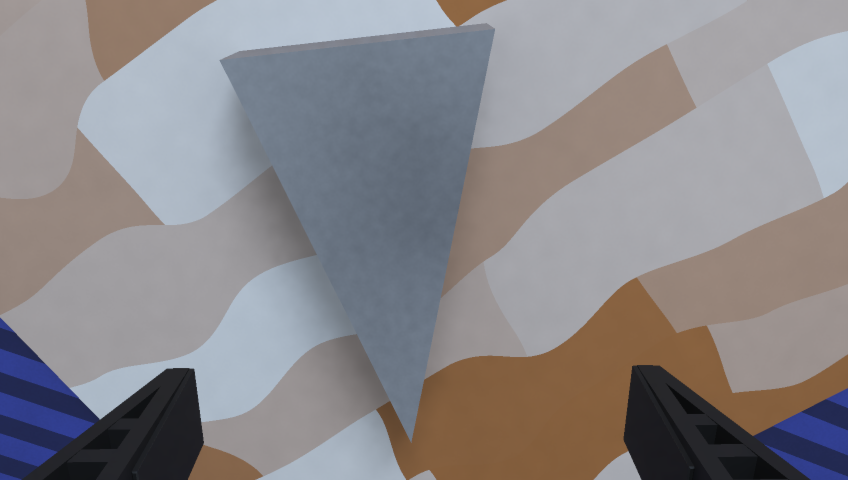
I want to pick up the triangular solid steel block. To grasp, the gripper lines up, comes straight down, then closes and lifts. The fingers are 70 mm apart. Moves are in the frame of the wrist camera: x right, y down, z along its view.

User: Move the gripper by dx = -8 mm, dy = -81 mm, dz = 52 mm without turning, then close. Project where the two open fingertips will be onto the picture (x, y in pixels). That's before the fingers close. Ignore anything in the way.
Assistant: [237, 13] and [532, 13]

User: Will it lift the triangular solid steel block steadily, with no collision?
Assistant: No

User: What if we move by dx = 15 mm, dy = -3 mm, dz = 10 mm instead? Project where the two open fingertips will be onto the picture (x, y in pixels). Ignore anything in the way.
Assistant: [305, 377] and [696, 375]
